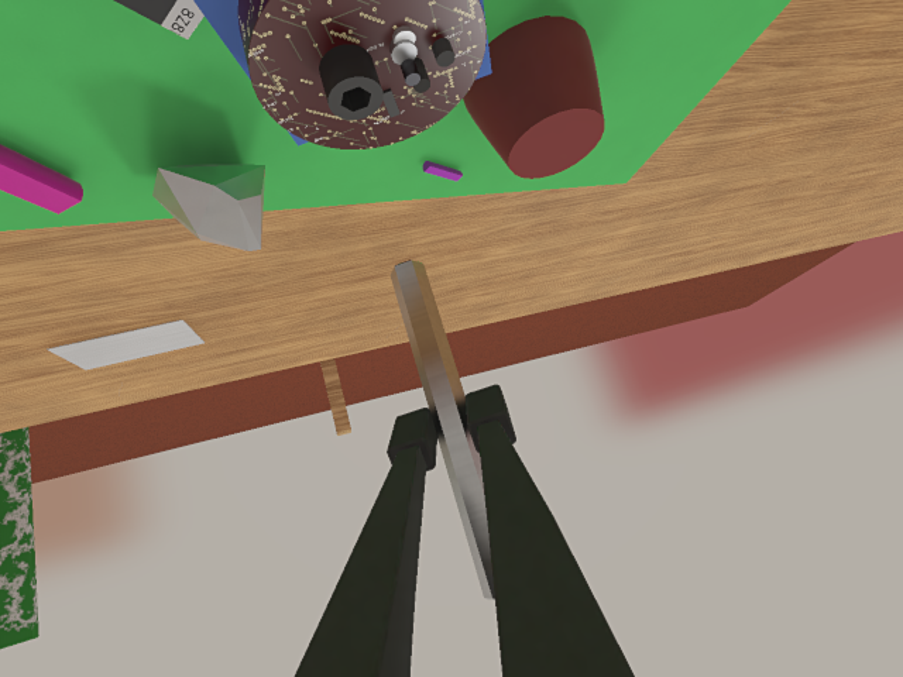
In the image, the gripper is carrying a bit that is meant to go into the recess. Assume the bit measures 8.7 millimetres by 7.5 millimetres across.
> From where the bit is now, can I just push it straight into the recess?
Yes. It's lined up and straight, so guide it straight in.
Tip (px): x=406, y=267
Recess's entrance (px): x=356, y=99
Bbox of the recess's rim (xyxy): [341, 87, 371, 111]
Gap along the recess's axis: 53 mm
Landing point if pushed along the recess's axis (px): x=355, y=99
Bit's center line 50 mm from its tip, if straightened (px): x=466, y=470
